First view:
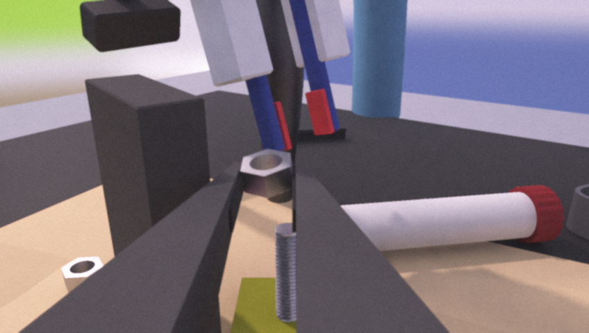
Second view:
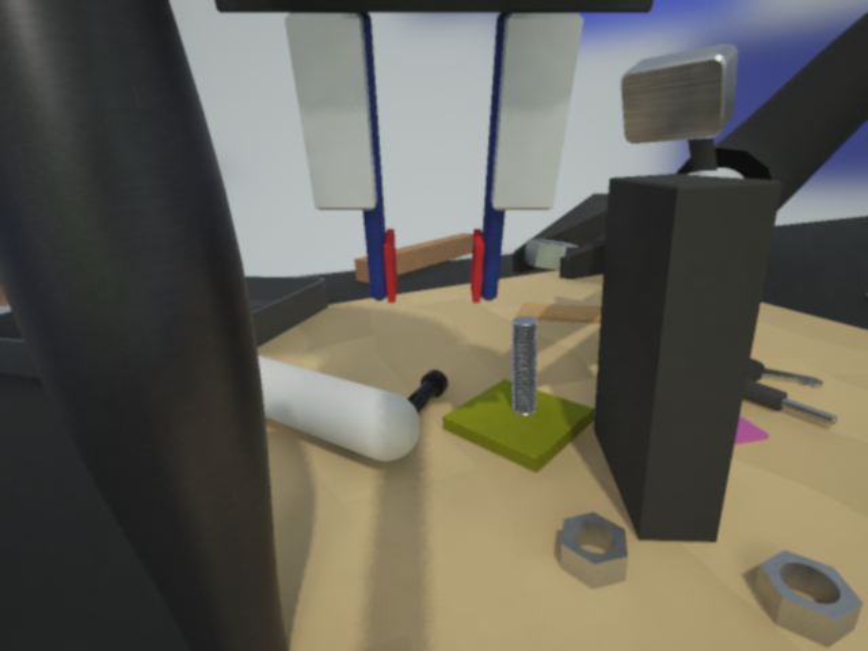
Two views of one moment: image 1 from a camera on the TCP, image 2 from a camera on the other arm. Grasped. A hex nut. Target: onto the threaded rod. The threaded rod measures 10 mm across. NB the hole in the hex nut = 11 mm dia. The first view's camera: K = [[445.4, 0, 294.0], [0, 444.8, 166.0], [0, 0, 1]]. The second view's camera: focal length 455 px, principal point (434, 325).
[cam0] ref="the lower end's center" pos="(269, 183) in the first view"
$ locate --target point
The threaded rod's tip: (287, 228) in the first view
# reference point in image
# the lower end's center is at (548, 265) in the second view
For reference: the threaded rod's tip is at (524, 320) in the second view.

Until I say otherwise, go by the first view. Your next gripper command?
Swing the hex nut's tail end 7 deg to the right and 8 deg further from the camera, pivoting on its lower end. Move the hex nut 6 mm to the right and 6 mm further from the camera. Then push it straight on.
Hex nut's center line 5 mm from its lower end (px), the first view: (267, 170)
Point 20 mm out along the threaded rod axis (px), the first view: (287, 178)
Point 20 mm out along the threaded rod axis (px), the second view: (524, 269)
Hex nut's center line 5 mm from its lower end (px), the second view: (550, 252)
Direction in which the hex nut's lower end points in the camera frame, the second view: [-0.12, 0.95, 0.30]
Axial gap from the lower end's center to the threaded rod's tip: 21 mm
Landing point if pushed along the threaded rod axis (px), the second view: (547, 318)
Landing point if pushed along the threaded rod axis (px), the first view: (270, 237)
